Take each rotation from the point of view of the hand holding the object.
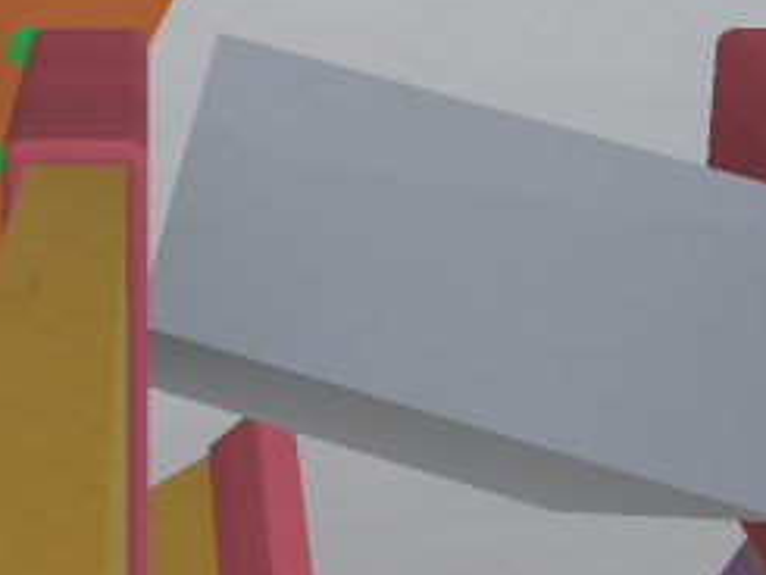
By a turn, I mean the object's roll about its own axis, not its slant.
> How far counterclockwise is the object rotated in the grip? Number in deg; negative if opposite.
-16
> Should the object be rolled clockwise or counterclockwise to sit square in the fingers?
Counterclockwise
